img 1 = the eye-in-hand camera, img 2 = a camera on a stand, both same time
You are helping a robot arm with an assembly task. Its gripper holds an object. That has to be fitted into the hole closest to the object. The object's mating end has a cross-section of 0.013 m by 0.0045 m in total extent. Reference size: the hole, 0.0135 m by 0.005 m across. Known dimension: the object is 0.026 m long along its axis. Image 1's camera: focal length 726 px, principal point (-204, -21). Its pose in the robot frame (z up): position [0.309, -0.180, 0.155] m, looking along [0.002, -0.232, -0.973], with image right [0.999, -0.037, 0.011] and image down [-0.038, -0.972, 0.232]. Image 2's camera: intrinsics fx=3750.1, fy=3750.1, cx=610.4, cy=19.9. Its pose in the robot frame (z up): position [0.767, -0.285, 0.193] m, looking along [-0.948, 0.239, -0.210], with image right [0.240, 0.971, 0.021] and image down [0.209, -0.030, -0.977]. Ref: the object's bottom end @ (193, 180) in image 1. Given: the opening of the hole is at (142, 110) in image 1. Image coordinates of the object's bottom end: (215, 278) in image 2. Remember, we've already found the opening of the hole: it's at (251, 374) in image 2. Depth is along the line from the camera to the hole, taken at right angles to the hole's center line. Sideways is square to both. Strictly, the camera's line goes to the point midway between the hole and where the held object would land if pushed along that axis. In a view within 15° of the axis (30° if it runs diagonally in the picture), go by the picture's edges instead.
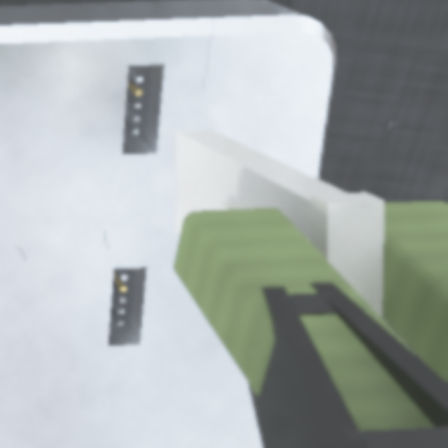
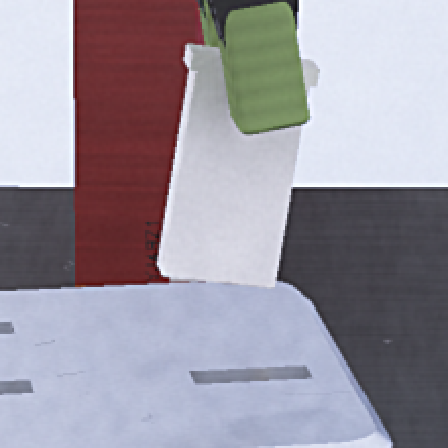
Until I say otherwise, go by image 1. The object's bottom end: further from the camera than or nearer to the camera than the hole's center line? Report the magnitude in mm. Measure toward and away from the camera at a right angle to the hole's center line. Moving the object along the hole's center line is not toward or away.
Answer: Further, 3.6 mm
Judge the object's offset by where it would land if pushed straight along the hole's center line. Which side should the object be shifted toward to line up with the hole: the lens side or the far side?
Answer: the lens side
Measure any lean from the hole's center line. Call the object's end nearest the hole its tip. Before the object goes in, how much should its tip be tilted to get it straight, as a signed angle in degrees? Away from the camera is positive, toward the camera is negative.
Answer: -6.3°
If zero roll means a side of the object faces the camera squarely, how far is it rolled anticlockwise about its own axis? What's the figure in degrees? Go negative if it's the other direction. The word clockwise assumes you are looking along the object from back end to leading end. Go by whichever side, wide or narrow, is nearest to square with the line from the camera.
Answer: 33.9
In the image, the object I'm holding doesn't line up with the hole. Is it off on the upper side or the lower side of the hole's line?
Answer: lower
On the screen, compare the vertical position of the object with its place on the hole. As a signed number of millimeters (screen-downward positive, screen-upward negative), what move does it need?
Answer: -2.5 mm
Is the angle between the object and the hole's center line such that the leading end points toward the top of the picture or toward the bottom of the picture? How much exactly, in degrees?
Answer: Down, 7.2°
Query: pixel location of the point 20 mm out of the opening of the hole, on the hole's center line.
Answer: (226, 182)
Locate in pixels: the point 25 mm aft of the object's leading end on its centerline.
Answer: (345, 275)
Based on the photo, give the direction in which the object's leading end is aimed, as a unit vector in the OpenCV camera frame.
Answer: [-0.01, -0.07, 1.00]
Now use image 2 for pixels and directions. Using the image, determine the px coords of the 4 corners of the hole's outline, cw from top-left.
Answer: (189, 371), (305, 364), (312, 377), (195, 384)
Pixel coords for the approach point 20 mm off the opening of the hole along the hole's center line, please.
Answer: (251, 206)
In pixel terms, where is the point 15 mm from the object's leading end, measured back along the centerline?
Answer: (237, 151)
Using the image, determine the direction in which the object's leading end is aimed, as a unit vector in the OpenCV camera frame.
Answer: [-0.18, 0.97, 0.17]
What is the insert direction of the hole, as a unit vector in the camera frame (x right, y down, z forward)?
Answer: [-0.02, 0.98, 0.21]
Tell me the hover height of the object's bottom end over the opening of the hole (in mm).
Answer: 12.0 mm
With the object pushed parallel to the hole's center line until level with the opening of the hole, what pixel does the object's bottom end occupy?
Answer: (215, 378)
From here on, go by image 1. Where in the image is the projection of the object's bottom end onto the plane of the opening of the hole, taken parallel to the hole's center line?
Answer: (147, 138)
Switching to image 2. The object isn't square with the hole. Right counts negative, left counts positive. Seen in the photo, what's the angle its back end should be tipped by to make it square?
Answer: 9.5°
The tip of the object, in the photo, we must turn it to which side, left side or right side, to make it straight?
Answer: right
